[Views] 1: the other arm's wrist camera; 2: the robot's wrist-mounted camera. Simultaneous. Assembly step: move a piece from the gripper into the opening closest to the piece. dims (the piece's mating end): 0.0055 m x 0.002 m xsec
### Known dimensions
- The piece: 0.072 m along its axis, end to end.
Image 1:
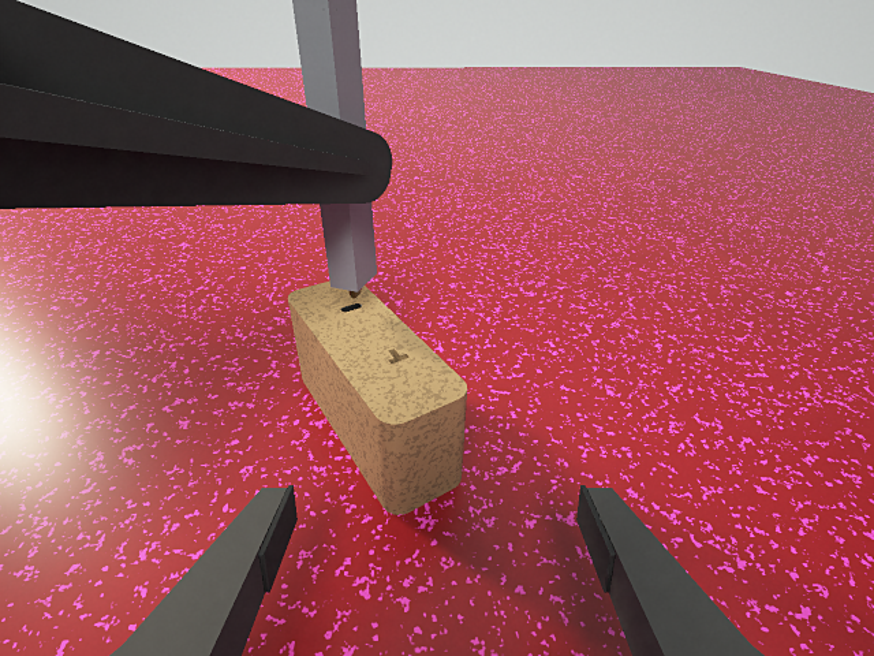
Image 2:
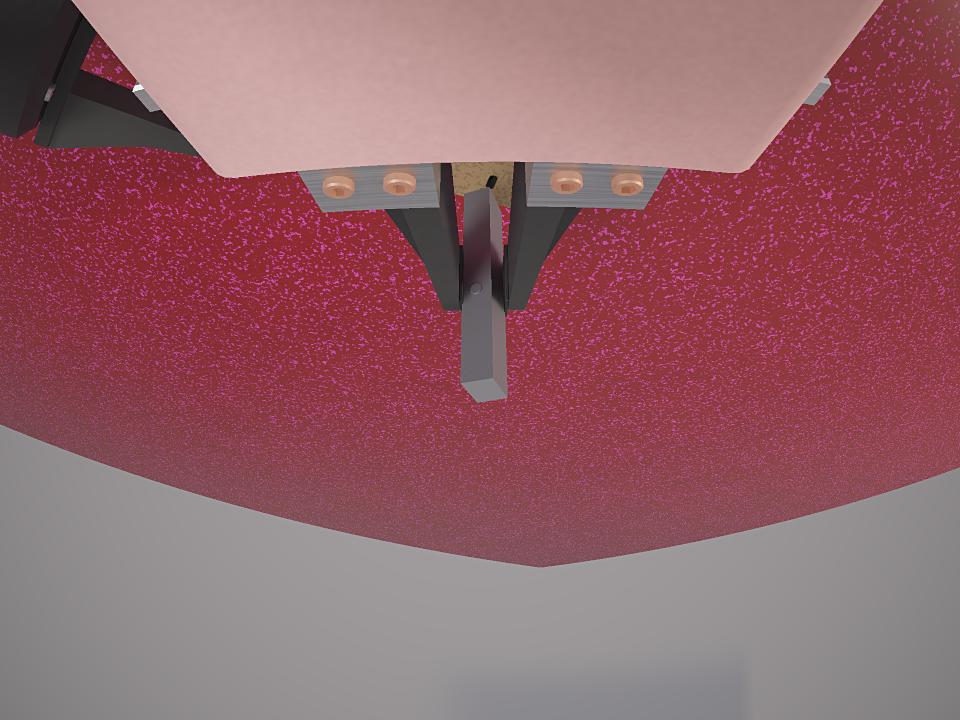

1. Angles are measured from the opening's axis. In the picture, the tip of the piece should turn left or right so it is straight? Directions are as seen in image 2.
right

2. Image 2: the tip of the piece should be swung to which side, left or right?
right

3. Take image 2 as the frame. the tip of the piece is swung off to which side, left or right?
left

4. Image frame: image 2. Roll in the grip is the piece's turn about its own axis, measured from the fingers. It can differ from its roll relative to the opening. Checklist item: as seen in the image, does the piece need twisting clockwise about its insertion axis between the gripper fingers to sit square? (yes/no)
Yes

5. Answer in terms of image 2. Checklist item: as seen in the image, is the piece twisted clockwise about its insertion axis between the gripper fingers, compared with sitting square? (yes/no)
No

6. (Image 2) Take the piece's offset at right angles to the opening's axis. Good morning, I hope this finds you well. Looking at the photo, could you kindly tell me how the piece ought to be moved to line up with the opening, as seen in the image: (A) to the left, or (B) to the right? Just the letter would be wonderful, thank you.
B

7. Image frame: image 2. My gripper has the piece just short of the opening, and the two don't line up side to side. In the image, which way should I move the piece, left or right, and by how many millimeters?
Right, 2.7 mm

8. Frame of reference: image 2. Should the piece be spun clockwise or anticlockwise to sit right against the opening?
clockwise
